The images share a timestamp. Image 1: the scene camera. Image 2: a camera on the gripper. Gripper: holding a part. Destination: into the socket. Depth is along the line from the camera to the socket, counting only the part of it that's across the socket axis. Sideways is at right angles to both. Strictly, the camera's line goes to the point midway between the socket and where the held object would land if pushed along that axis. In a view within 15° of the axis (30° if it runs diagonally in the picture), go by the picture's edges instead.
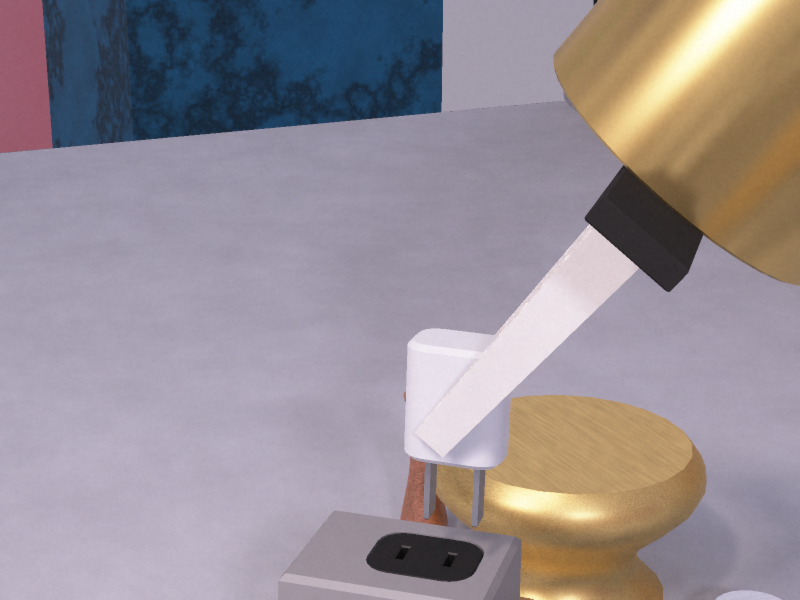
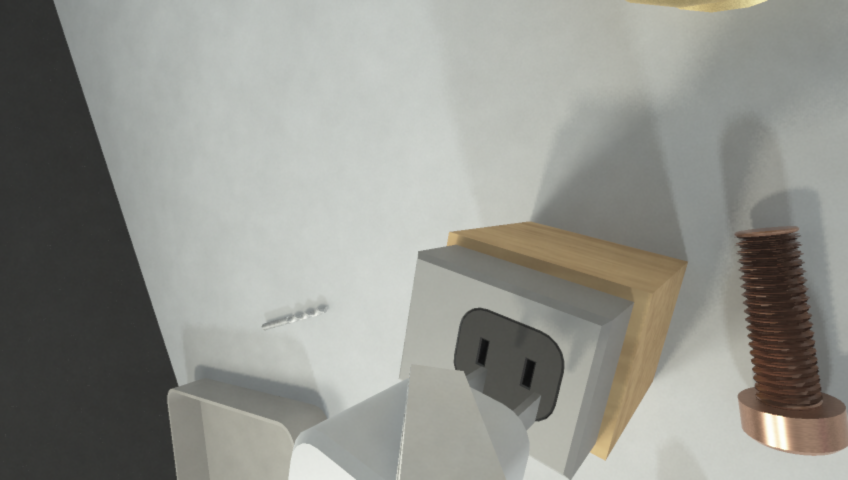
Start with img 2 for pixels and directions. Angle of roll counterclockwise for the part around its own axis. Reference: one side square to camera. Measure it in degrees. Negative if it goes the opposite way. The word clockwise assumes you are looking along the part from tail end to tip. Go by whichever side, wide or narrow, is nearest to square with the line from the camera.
+32.7

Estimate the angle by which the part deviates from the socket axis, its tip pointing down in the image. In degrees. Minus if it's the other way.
+0.1

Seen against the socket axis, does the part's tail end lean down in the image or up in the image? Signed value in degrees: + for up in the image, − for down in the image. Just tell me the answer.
+0.1

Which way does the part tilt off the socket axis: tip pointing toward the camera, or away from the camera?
Away

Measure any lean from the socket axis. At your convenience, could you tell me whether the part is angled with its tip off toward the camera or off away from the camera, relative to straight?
Away

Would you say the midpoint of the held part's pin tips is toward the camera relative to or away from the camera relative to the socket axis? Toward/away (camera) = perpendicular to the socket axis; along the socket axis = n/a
Toward

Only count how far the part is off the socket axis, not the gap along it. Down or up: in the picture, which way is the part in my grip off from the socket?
down

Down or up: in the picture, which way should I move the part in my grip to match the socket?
up
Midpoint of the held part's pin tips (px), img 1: [453, 518]
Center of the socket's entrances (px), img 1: [425, 555]
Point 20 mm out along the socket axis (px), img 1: [426, 485]
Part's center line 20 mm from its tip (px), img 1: [456, 445]
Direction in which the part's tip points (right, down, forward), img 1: [-0.03, 0.96, 0.29]
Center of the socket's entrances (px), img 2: [504, 362]
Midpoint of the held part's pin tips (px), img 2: [508, 392]
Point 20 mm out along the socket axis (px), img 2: [459, 392]
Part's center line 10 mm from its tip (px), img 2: [485, 410]
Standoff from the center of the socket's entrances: 11.7 mm
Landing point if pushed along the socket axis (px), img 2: [530, 374]
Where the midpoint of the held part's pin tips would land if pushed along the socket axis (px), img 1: [452, 559]
